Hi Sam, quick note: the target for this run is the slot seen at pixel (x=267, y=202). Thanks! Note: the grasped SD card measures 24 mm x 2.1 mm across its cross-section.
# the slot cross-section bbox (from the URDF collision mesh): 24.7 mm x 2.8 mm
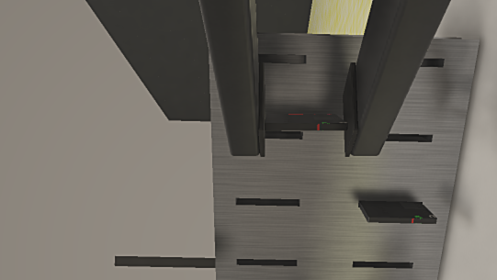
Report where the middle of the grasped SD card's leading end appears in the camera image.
[300, 116]
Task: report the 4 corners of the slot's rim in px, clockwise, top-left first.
[235, 197], [300, 199], [299, 206], [235, 204]
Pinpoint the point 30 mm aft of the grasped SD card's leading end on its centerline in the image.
[305, 126]
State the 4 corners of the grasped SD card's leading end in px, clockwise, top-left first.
[266, 113], [334, 113], [334, 119], [266, 119]
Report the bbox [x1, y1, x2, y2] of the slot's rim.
[235, 197, 300, 206]
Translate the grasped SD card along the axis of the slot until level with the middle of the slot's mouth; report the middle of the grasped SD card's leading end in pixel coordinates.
[300, 115]
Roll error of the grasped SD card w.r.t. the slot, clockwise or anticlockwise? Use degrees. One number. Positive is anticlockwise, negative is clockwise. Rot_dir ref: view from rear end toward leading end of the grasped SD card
+1
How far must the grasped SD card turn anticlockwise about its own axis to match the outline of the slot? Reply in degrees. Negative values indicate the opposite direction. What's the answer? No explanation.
-1
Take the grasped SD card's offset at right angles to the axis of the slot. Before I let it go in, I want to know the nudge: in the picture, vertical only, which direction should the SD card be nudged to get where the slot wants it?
Down
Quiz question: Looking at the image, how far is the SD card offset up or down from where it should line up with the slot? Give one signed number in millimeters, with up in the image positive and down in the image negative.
+32.0 mm
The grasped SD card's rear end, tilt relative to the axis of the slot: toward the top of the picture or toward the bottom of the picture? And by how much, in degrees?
Up, 1°
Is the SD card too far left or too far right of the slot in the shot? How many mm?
Right, 11.8 mm
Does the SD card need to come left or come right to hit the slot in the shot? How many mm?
Left, 11.8 mm
